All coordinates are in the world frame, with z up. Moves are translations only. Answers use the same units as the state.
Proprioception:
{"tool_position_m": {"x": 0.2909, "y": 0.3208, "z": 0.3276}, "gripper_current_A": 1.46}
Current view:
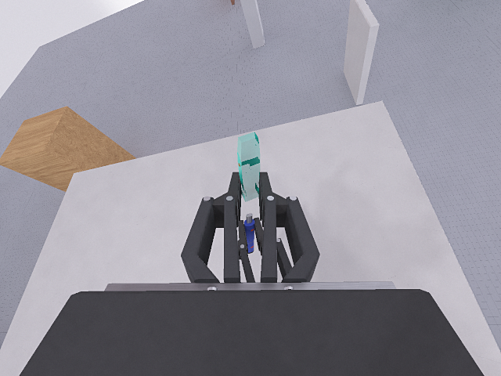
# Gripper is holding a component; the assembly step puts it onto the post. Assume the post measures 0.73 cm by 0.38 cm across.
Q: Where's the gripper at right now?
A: {"x": 0.2909, "y": 0.3208, "z": 0.3276}
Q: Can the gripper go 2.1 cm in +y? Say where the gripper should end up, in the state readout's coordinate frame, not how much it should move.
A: {"x": 0.2909, "y": 0.3418, "z": 0.3276}
